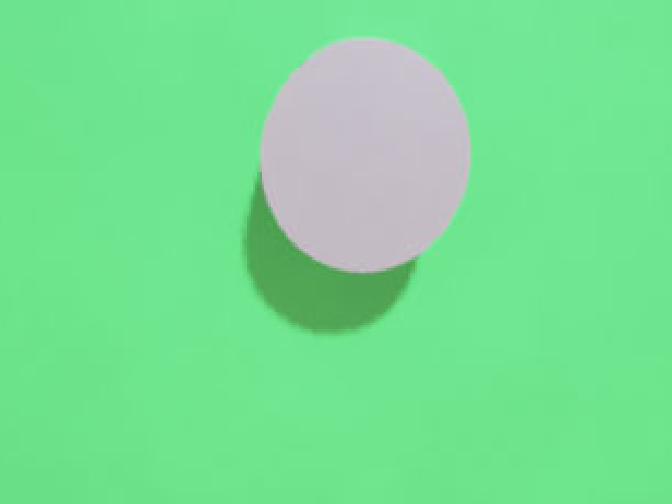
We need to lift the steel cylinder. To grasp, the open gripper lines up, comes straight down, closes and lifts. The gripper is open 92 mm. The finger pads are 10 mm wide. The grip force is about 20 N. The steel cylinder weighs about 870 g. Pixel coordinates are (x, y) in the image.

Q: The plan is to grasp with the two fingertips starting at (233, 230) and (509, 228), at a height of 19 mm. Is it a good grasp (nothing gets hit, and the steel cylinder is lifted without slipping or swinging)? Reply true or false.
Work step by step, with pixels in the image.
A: Way in: clear.
The fingers overlap it by 19 mm from their tips.
They meet a corner or a slope.
That's too steep for friction to hold.
Answer: false
